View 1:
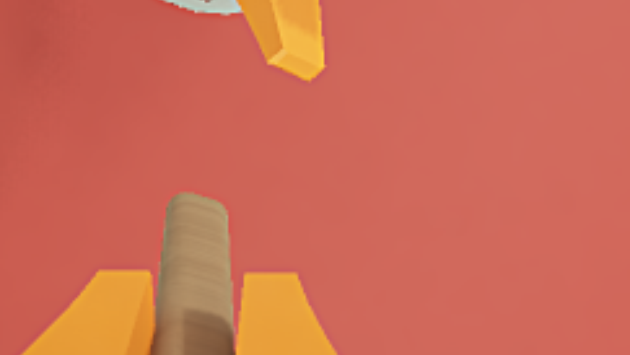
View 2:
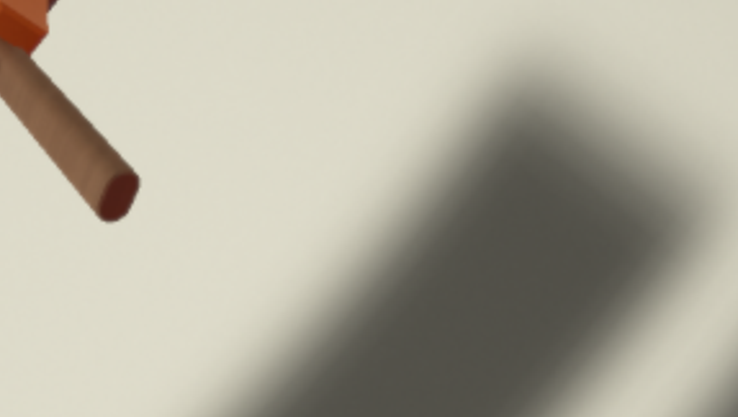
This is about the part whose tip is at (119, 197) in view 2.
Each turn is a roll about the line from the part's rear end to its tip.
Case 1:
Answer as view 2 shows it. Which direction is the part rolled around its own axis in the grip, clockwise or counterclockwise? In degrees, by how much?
counterclockwise, 18 deg
